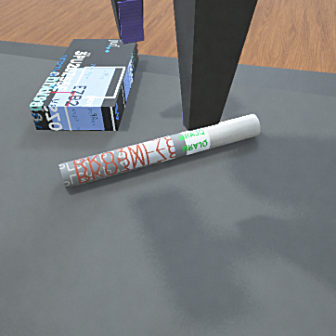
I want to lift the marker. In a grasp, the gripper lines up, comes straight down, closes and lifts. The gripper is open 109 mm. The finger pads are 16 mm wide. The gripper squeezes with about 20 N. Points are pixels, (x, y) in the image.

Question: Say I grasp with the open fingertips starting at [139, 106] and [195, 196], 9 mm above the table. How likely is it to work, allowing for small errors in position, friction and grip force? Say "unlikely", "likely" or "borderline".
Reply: borderline
